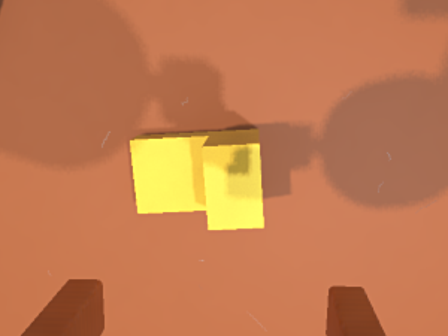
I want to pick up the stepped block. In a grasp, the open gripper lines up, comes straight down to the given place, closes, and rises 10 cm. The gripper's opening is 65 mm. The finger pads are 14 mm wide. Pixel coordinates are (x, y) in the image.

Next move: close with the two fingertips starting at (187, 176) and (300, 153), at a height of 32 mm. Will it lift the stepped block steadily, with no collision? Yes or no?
Yes
